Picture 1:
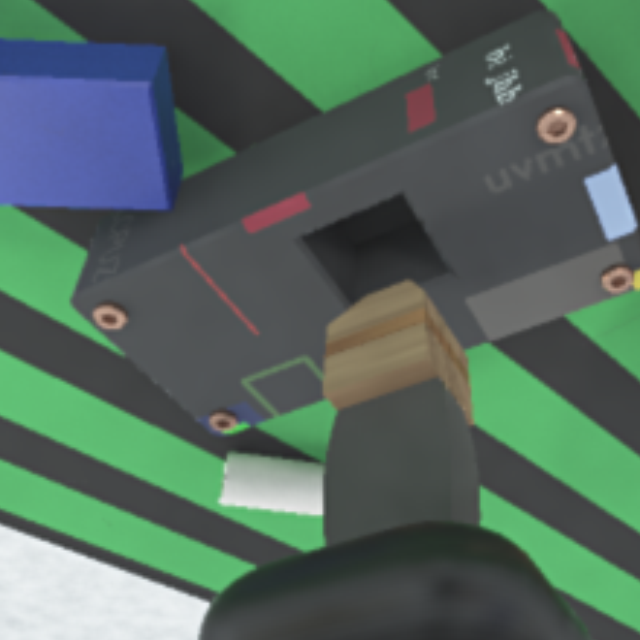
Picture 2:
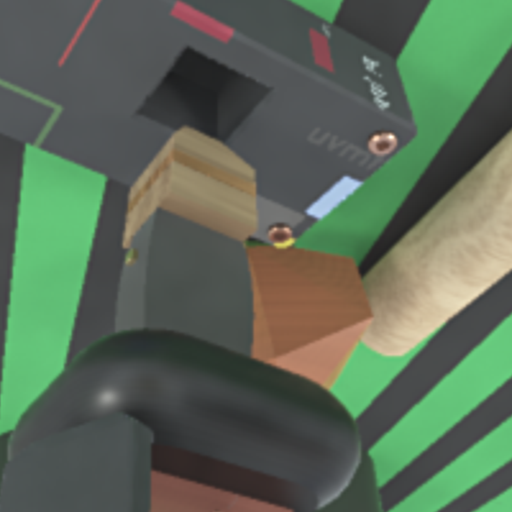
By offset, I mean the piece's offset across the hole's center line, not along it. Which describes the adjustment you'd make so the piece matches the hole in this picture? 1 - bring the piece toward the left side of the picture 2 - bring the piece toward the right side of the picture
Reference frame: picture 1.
1
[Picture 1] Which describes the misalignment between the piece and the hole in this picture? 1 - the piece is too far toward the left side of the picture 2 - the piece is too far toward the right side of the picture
2
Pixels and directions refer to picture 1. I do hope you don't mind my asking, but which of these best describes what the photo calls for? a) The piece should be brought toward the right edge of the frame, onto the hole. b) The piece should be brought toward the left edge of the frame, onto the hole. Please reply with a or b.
b
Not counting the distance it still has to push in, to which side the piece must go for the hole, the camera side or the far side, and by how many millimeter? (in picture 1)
To the camera side, 4.1 mm.
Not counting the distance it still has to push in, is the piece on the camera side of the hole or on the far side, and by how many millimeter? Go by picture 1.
On the far side, 4.1 mm.
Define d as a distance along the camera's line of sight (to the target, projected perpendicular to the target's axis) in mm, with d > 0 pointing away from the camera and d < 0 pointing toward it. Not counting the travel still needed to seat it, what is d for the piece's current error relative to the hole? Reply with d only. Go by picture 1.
4.1
